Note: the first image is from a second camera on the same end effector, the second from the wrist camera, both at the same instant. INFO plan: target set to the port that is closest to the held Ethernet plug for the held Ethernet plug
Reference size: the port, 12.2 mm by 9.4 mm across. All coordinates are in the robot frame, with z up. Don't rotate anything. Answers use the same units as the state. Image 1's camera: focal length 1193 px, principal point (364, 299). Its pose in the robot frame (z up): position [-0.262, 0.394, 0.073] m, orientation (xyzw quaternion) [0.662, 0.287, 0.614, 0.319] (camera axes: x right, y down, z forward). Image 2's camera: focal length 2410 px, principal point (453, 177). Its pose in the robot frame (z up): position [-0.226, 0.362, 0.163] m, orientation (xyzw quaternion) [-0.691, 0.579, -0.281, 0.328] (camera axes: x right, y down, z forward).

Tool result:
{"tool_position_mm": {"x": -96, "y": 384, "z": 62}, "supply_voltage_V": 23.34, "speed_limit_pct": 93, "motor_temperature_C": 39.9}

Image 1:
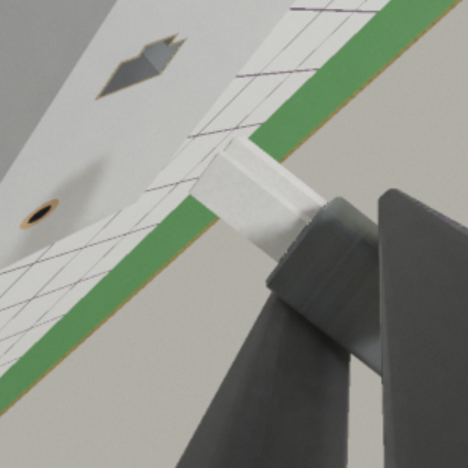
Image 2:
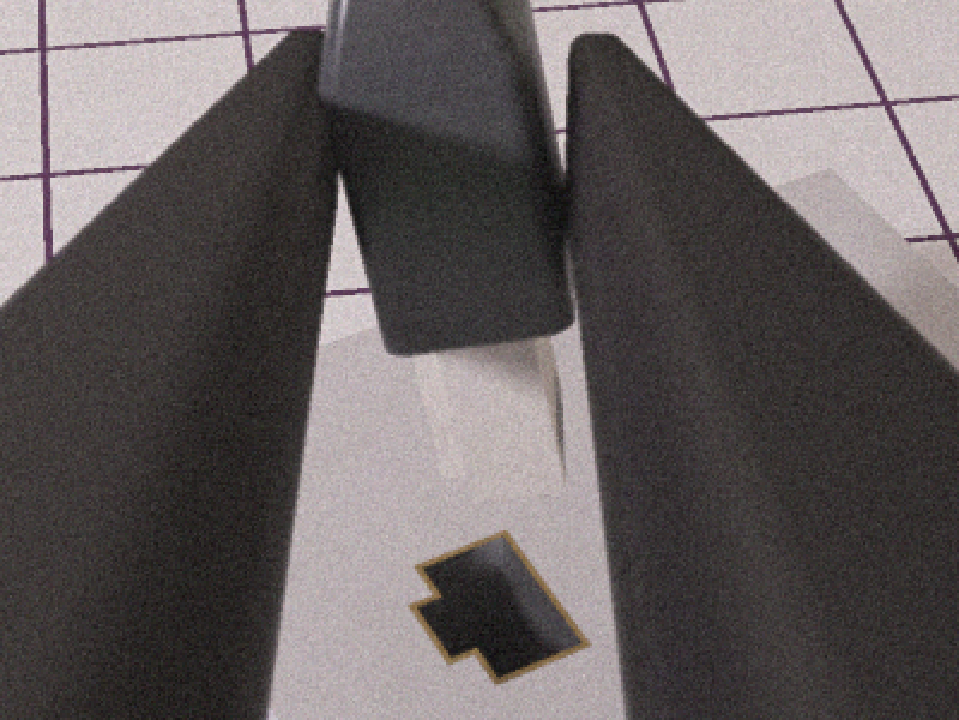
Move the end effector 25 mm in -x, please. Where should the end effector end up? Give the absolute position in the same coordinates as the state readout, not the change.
{"x": -121, "y": 384, "z": 62}

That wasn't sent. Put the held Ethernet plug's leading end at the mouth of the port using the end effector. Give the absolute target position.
{"x": -97, "y": 385, "z": 46}

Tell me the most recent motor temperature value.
39.9 C
